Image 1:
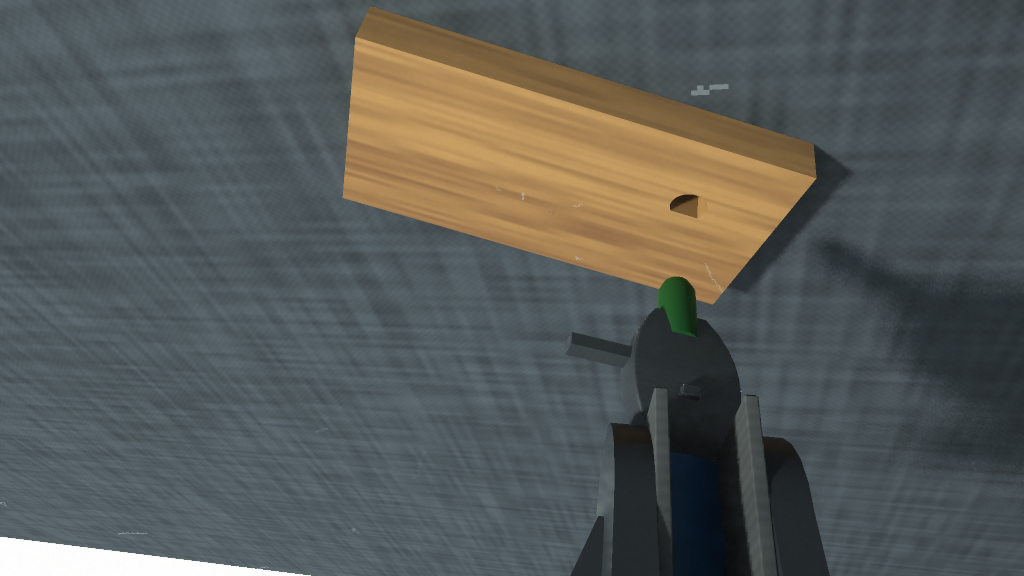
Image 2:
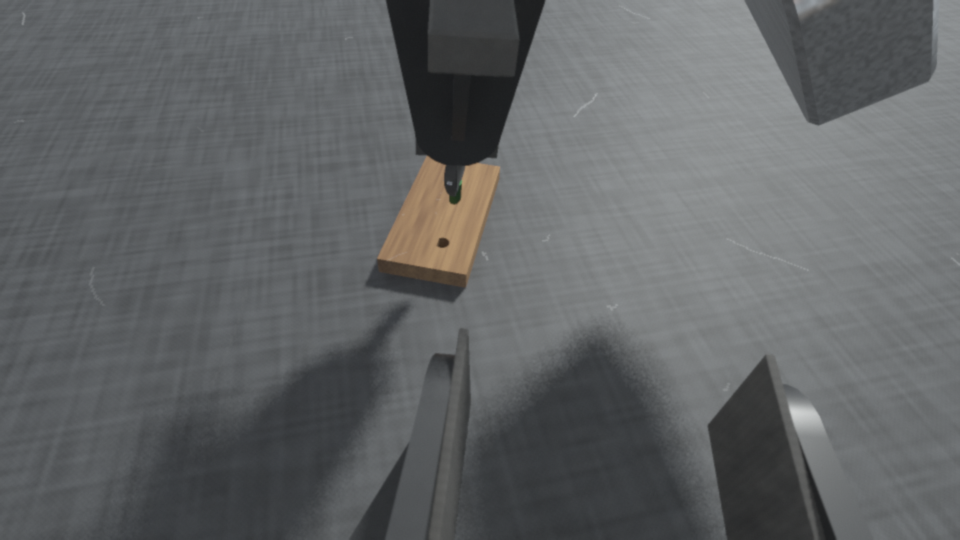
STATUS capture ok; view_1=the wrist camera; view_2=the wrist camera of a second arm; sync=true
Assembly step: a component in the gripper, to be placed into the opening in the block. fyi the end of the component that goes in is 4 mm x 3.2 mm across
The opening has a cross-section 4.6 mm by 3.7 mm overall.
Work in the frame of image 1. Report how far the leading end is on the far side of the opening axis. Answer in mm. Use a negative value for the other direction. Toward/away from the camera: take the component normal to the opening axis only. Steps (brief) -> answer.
Image 1: leading end at (676, 284), opening at (688, 207)
Image 2: leading end at (454, 201), opening at (442, 242)
Let g be the gap along the axis, d the offset away from image 1's camera, and s the offset to the right in image 1
s ≈ -0.9 mm
In image 1 it looks 8.4 mm out along the axis: 0.73 g + 0.69 d = 8.4
In image 2 it looks 3.7 mm across the axis (right is positive): -1.0 d + 0.1 s = 3.7
Solving: g = 15.1 mm, d = -3.8 mm
Answer: -3.8

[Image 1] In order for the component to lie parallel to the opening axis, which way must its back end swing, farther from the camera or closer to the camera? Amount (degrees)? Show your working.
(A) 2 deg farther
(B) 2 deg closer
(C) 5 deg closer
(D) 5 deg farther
Leading end at (676, 284)
30 mm back along its center line: (687, 557)
If it were straight, that would be at (659, 558)
The difference has a component of 3.4 px closer to the camera
At about 3.96 px/mm, that's 3.4 / 3.96 = 0.9 mm
Its back end leans asin(0.9 / 30) = 2° that way, so its leading end points farther from the camera
Answer: A

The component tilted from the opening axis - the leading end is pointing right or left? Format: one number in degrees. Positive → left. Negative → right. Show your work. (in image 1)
Leading end at (676, 284)
30 mm back along its center line: (687, 557)
If it were straight, that would be at (659, 558)
The difference has a component of 27.0 px right
At about 12.02 px/mm, that's 27.0 / 12.02 = 2.2 mm
Its back end leans asin(2.2 / 30) = 4° that way, so its leading end points left
Answer: 4
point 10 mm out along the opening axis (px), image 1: (685, 269)
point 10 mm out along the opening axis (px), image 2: (441, 218)
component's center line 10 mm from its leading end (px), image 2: (455, 174)
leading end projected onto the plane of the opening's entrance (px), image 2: (454, 239)
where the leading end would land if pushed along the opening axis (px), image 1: (681, 185)

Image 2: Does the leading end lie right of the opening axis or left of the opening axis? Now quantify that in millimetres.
3.7 mm right

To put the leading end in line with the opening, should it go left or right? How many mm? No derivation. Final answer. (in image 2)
3.7 mm left
